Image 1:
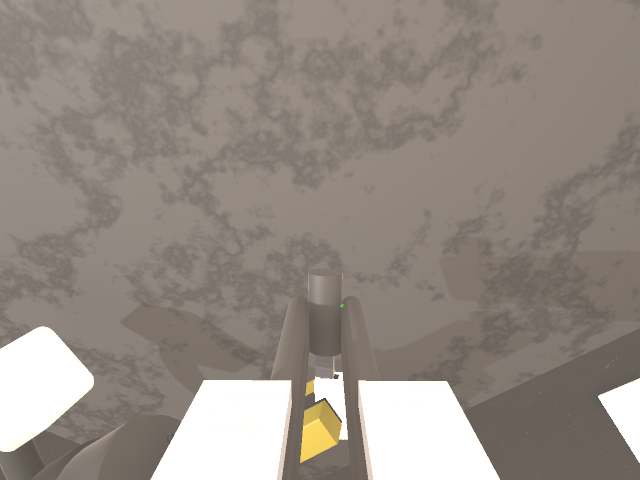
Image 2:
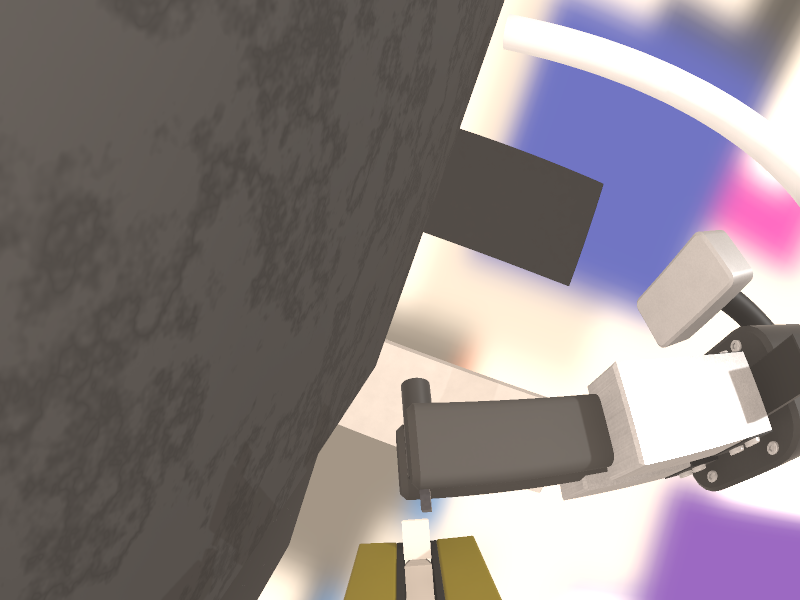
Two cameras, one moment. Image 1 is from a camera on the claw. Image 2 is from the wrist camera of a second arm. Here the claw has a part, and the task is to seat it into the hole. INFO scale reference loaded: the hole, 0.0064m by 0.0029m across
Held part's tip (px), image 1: (325, 376)
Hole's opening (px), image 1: (329, 376)
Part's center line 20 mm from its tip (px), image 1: (325, 321)
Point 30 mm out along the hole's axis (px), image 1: (322, 295)
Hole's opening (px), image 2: (414, 519)
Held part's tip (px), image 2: (426, 511)
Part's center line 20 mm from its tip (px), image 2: (420, 440)
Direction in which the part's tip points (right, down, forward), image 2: [0.07, 0.81, -0.58]
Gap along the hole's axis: 2.0 mm
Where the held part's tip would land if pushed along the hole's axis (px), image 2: (427, 518)
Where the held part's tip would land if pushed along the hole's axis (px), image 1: (325, 381)
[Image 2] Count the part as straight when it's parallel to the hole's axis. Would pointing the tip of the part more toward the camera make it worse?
Yes
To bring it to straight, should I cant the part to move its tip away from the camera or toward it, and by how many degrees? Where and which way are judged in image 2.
Tip away from the camera, 5°
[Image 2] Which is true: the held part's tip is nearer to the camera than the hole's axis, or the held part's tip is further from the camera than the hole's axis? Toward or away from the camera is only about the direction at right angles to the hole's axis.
Nearer
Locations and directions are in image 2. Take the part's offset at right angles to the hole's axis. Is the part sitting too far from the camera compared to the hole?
No
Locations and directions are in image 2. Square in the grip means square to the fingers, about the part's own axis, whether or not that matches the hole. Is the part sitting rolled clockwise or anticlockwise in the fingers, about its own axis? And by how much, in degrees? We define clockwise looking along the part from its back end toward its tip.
15 degrees clockwise
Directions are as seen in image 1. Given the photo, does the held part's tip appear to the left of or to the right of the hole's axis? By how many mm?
1.6 mm left
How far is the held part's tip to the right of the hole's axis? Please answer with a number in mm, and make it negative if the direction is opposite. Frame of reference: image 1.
-1.6
